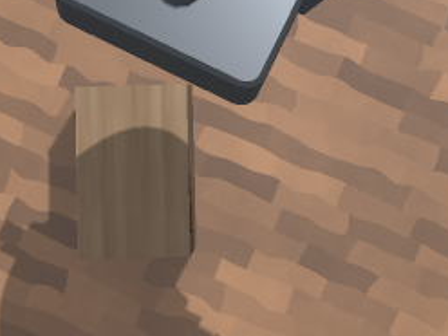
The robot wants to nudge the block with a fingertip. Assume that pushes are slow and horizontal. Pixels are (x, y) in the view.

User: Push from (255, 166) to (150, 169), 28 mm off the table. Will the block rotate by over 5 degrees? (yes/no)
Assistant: no
